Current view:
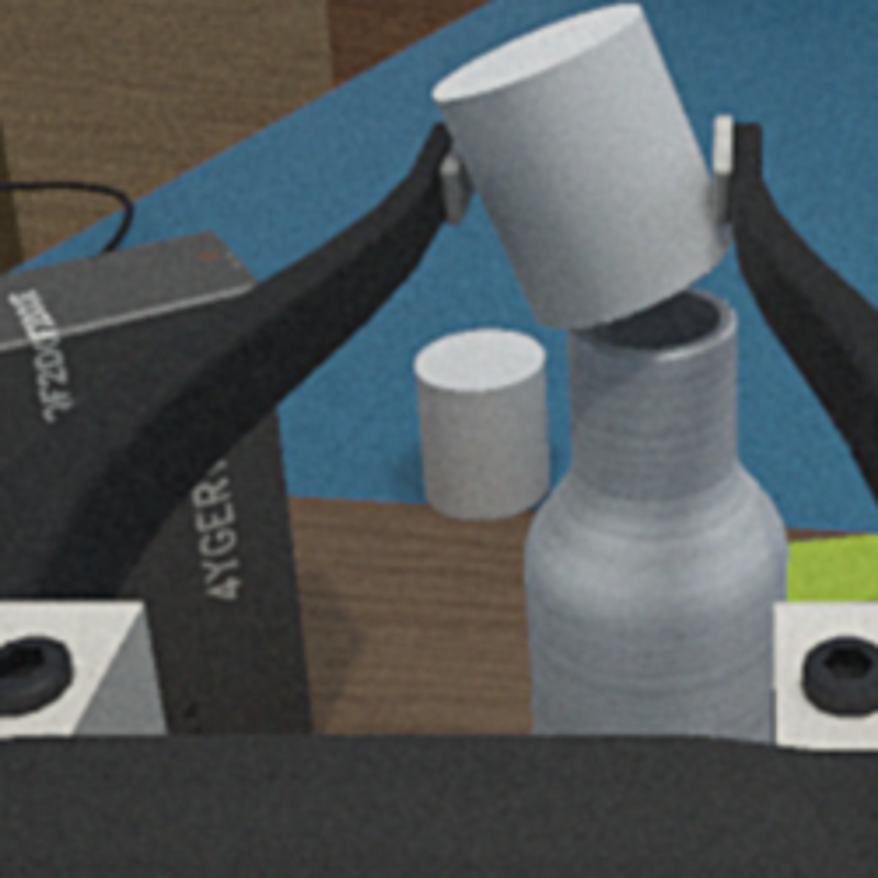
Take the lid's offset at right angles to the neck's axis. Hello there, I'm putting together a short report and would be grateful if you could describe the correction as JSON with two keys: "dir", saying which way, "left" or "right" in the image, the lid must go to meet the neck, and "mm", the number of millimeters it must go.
{"dir": "right", "mm": 2}

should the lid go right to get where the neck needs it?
yes

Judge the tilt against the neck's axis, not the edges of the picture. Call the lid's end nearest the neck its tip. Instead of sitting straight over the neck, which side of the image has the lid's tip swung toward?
Right

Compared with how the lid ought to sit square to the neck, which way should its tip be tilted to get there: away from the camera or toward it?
Away from the camera
